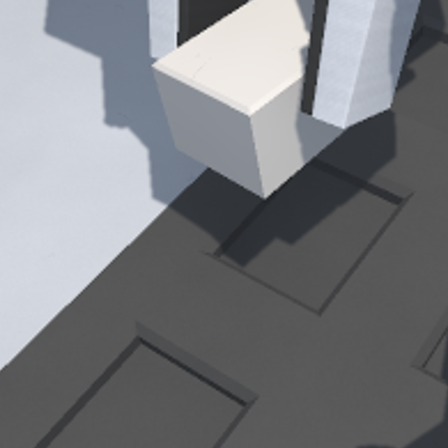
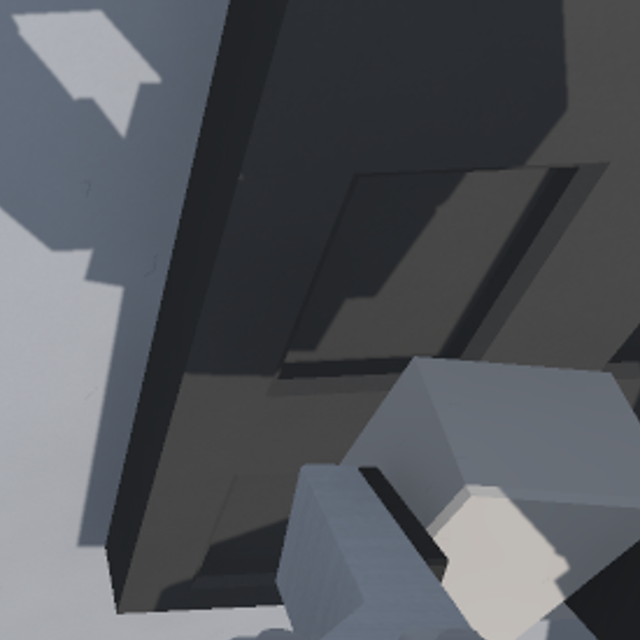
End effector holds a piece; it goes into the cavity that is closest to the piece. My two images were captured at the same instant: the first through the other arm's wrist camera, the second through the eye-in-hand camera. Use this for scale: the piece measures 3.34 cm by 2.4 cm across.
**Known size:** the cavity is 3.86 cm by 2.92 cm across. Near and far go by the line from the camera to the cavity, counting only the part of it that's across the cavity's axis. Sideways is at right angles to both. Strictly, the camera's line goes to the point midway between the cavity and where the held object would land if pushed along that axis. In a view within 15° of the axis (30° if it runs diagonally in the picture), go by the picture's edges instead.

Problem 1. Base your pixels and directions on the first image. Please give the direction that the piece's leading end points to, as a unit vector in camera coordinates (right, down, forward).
[0.04, 0.61, 0.79]

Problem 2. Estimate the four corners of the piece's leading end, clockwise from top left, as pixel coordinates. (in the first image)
(182, 150), (287, 73), (367, 110), (264, 197)

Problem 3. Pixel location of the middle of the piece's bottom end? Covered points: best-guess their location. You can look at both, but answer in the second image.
(436, 450)

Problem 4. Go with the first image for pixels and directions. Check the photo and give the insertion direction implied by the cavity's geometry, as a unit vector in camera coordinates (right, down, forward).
[0.00, 0.56, 0.83]

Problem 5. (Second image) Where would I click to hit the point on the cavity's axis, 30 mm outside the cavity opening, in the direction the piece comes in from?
(495, 455)

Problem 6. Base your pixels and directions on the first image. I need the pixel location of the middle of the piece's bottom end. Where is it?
(277, 130)

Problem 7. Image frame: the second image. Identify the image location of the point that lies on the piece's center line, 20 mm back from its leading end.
(487, 580)

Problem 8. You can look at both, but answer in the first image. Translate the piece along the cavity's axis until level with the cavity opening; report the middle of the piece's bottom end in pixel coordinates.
(285, 216)

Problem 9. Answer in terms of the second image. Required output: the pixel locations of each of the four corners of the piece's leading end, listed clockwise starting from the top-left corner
(415, 357), (597, 371), (453, 525), (305, 515)

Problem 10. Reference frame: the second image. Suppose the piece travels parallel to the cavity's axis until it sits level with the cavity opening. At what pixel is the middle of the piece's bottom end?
(372, 308)

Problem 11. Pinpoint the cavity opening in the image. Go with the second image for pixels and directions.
(415, 294)

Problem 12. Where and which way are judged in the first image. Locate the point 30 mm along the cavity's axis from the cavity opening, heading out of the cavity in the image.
(305, 123)

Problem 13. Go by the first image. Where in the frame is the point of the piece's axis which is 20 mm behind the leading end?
(264, 42)

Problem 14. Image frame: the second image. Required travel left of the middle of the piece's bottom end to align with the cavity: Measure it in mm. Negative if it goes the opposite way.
-5.9

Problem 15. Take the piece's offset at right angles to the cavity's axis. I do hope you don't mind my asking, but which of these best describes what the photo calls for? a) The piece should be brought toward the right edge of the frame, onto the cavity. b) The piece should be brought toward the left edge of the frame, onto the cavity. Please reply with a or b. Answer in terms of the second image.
a

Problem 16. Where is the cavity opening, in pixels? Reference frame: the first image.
(310, 220)

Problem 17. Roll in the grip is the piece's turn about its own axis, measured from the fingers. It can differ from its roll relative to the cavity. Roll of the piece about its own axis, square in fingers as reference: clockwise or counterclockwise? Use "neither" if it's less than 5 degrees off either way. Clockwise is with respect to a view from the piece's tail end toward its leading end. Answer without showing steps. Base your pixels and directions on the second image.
Clockwise

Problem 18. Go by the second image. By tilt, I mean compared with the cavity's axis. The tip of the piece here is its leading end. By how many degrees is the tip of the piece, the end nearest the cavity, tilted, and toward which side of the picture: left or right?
2.2° to the right

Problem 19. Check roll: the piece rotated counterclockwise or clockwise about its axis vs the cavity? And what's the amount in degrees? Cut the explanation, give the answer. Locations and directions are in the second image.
Clockwise, 6.2 degrees

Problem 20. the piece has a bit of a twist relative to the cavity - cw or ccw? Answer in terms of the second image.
cw

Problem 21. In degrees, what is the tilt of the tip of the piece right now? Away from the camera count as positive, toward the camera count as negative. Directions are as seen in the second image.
+3.7°

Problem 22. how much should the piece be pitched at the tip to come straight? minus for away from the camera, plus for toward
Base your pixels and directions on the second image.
+3.7°
